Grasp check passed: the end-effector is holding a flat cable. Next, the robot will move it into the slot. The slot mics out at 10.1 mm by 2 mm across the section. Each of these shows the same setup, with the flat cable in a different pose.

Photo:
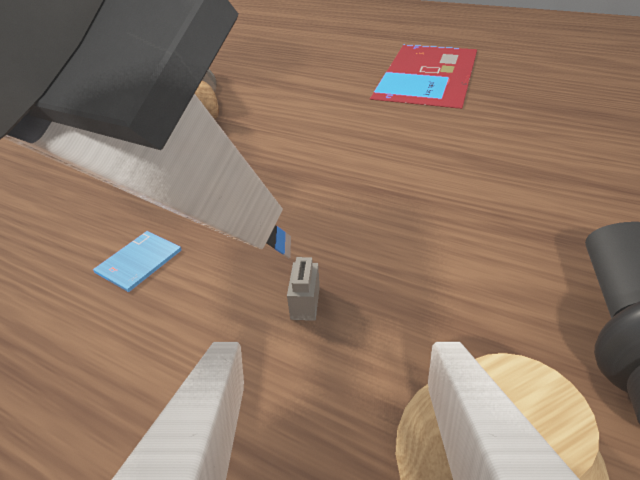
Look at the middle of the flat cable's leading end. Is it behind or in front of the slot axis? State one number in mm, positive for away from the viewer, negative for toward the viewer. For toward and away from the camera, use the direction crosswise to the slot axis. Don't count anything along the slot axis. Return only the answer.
4
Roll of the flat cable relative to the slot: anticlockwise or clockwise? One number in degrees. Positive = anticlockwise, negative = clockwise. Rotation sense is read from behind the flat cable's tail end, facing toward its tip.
-2

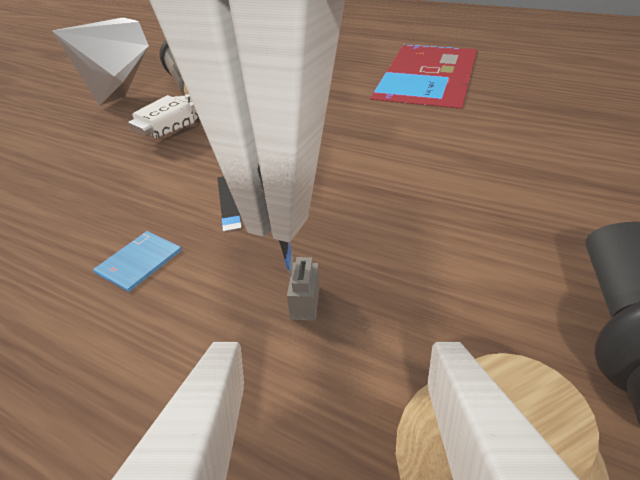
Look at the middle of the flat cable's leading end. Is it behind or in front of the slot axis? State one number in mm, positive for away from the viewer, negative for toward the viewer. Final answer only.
1
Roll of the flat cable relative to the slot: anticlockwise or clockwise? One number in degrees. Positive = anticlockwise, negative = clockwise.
2

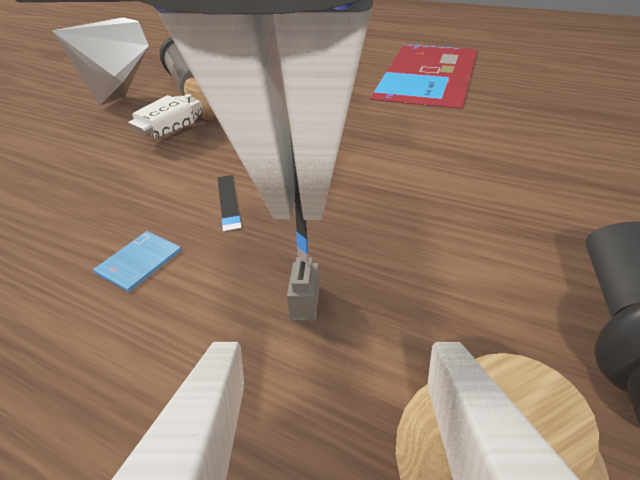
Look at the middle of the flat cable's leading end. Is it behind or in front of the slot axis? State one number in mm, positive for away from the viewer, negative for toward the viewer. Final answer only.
2
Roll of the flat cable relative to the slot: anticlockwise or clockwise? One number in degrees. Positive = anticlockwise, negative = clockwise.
31

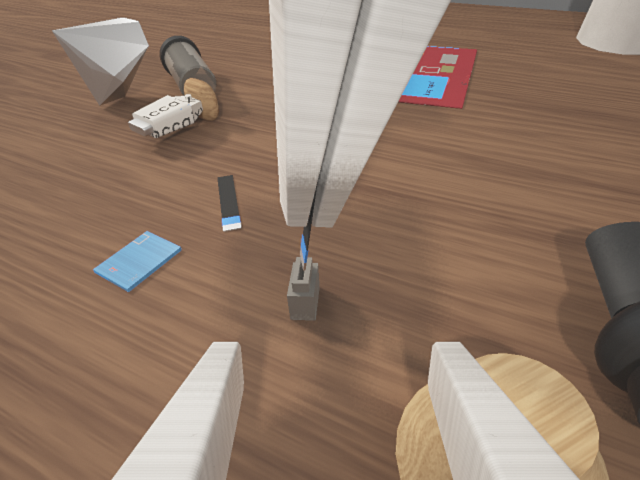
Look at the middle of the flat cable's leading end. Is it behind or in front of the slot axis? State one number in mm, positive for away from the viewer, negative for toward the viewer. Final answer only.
-2
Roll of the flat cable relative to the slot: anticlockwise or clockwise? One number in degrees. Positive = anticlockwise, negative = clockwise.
15

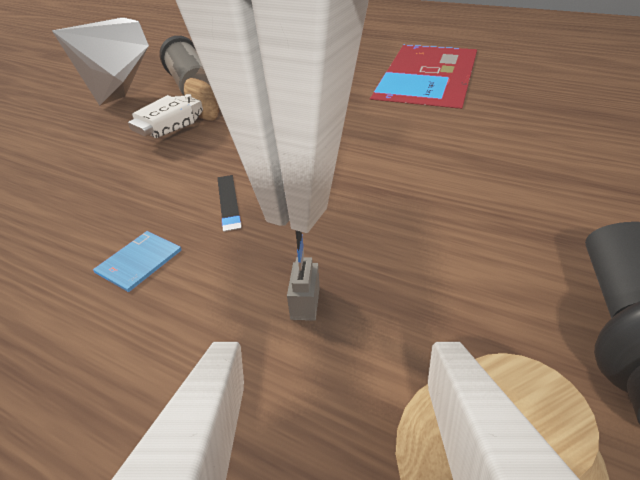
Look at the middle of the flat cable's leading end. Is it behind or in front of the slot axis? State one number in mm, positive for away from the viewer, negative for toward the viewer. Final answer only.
0
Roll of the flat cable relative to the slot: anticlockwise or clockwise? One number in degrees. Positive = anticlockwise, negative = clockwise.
0

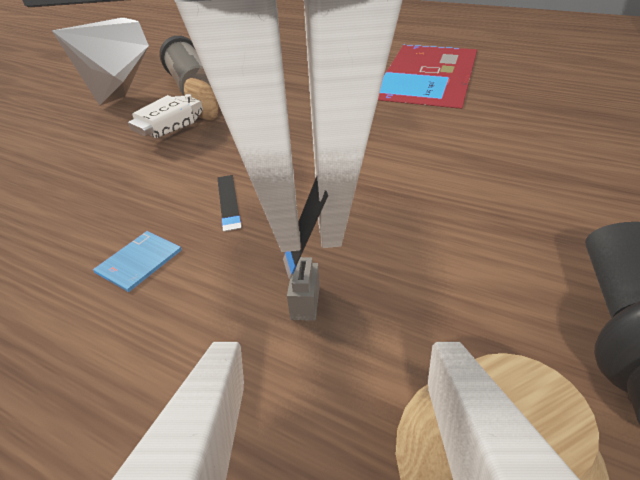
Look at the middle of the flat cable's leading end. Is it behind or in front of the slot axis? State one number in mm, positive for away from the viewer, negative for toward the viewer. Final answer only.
0
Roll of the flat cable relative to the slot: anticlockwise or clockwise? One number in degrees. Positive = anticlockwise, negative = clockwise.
24

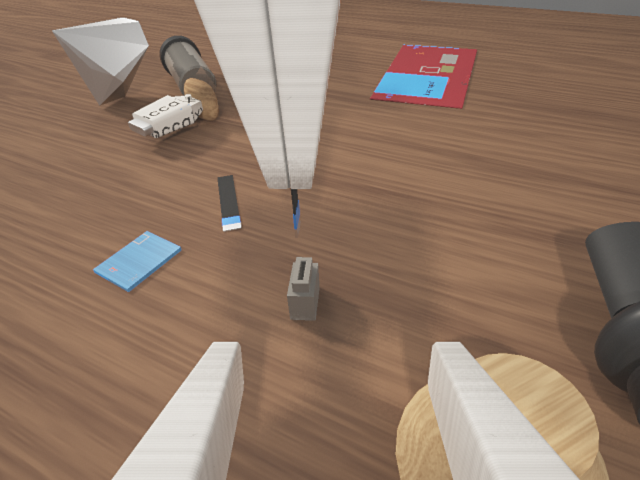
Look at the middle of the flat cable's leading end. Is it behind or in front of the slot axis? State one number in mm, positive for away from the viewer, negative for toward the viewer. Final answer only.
0
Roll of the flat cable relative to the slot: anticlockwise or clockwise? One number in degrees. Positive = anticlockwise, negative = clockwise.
0
